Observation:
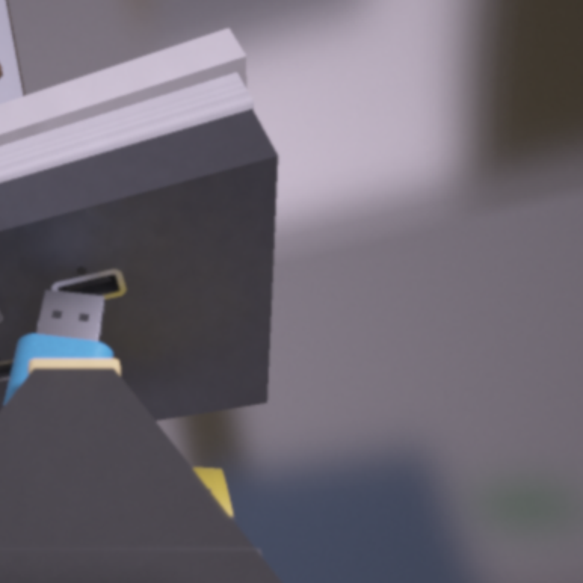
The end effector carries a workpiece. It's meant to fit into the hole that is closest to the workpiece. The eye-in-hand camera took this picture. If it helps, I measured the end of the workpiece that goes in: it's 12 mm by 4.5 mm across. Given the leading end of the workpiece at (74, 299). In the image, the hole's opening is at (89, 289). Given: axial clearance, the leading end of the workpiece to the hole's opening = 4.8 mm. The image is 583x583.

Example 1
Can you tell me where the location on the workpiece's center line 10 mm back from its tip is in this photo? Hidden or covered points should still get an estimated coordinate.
(67, 341)
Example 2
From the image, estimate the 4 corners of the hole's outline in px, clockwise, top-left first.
(56, 286), (115, 273), (121, 291), (64, 304)
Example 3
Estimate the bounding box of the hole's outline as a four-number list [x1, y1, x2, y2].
[56, 273, 121, 304]
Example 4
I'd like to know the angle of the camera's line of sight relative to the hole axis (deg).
42
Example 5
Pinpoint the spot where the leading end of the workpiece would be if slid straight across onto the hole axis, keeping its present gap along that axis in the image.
(89, 305)
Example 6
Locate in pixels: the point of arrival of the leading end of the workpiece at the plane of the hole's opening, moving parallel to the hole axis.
(74, 283)
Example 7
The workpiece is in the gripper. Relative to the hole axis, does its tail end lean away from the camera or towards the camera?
Away
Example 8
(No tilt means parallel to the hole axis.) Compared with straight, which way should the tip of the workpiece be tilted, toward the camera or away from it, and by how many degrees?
Away from the camera, 10°
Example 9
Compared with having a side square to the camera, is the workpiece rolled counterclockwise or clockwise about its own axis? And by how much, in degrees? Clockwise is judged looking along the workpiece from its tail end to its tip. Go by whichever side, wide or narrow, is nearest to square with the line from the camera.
7 degrees counterclockwise
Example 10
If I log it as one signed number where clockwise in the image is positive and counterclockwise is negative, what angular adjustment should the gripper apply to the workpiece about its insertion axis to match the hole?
-17°
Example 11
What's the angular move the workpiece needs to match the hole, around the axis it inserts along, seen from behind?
17 degrees counterclockwise
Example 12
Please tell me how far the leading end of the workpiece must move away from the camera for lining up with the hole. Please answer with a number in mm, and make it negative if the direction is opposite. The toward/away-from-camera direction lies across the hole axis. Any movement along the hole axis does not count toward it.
1.8
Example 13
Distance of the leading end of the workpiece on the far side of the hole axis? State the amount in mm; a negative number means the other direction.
-1.8
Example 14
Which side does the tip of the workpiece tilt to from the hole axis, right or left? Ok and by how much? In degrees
9 degrees right
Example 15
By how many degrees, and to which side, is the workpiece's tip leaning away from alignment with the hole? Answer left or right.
9 degrees, right
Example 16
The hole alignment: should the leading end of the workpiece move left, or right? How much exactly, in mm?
3.0 mm right
